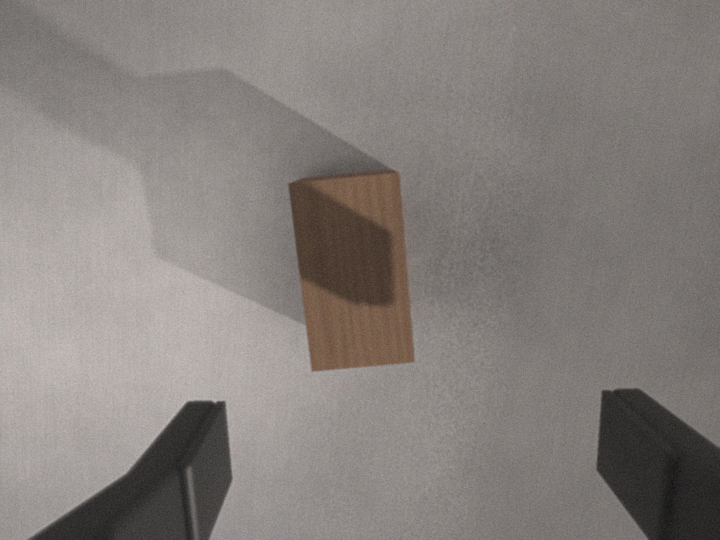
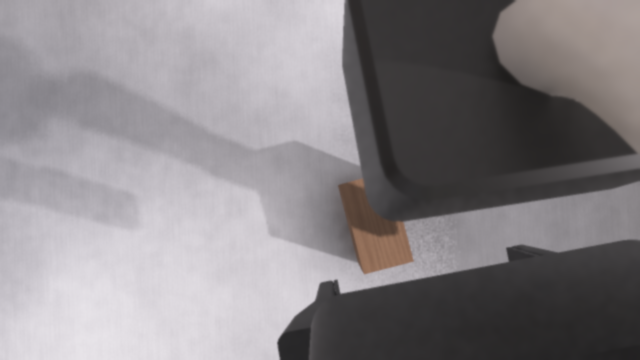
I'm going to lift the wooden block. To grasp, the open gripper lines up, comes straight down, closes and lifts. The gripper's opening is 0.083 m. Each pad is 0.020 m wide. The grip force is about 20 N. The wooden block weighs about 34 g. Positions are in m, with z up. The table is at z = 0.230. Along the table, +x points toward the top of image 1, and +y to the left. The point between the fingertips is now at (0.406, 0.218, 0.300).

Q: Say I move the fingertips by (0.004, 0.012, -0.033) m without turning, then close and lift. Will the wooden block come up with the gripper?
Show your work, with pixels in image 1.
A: Open fingertips: (212, 368) and (505, 360)
Their height above the table: 0.037 m
Way in: clear.
Between the pads: nothing. They close 0.002 m short of it.
Answer: No
